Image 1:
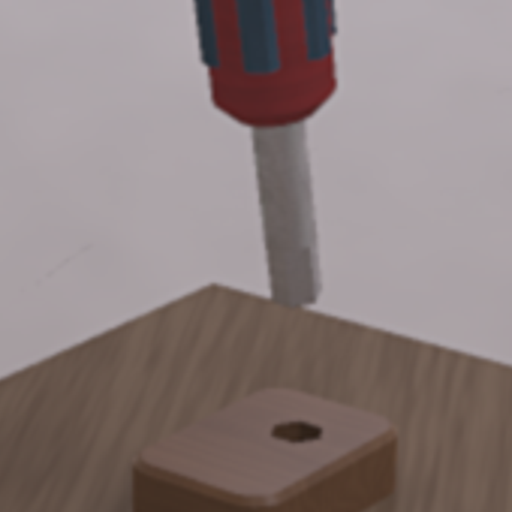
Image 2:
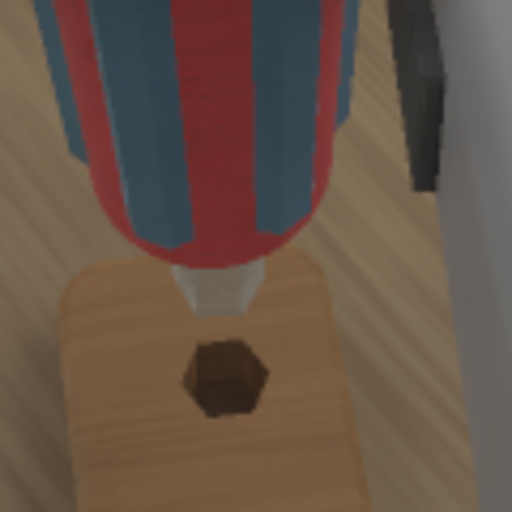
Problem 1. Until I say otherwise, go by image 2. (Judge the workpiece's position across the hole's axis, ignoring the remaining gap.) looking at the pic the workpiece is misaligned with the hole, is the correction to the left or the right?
to the right
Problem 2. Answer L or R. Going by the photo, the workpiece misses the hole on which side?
L
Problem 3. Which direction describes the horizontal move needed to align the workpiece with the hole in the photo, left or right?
Right
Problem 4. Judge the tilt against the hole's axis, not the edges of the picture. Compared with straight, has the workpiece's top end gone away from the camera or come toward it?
Toward
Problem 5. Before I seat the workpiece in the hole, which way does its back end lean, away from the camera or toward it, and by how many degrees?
Toward the camera, by 8 degrees.
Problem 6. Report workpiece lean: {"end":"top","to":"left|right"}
{"end":"top","to":"left"}
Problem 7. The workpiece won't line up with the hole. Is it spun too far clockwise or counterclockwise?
It's spun 8° too far clockwise.
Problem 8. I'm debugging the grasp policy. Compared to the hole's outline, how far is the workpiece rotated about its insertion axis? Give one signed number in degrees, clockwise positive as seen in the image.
8°
